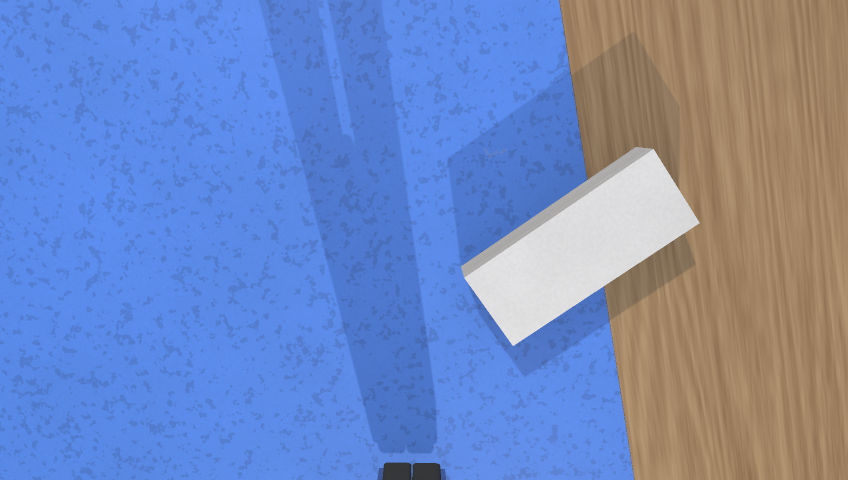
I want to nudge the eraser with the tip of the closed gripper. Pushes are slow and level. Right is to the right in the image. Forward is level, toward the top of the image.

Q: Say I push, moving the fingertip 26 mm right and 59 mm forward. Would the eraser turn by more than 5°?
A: Yes.
